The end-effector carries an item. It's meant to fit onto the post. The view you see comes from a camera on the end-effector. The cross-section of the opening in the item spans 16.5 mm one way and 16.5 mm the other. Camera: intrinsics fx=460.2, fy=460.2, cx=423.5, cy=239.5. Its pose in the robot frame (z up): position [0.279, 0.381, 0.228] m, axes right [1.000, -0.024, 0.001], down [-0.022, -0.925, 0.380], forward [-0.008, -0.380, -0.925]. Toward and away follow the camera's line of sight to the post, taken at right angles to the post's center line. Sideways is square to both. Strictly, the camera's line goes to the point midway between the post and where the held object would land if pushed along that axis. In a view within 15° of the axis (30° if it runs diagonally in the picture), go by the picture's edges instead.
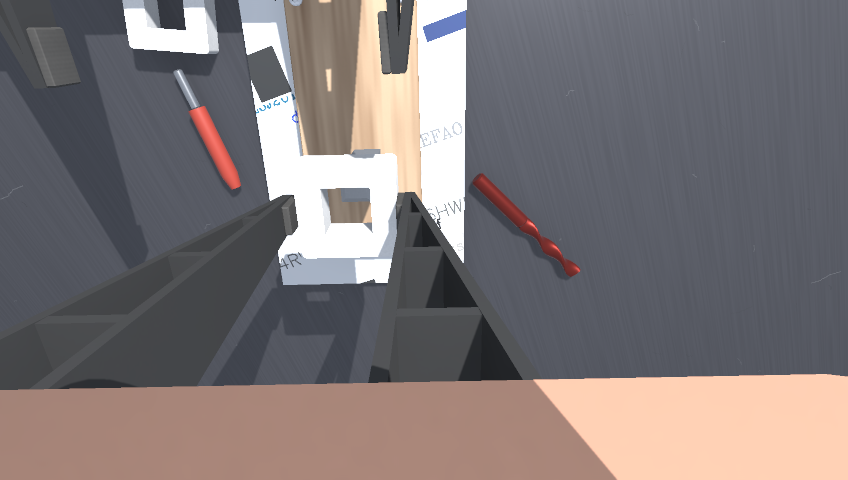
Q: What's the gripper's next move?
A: Shift the item 1.7 mm closer to the camera. Then push it straight on.
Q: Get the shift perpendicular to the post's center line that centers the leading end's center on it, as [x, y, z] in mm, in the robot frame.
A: [0.0, 1.9, 0.0]
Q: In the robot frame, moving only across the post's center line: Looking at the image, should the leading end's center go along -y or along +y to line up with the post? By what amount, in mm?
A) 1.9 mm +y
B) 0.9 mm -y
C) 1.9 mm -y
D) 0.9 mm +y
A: A
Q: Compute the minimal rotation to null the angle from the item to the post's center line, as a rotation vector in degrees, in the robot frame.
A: [0, 0, 0]
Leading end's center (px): (351, 201)
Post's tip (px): (355, 188)
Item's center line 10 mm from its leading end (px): (347, 210)
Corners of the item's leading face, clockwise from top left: (298, 155), (396, 153), (401, 244), (309, 246)
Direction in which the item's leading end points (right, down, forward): [0.00, -0.38, 0.92]
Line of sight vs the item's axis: 20 deg
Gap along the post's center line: 10.8 mm
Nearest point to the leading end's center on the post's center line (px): (351, 196)
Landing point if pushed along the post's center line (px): (355, 193)
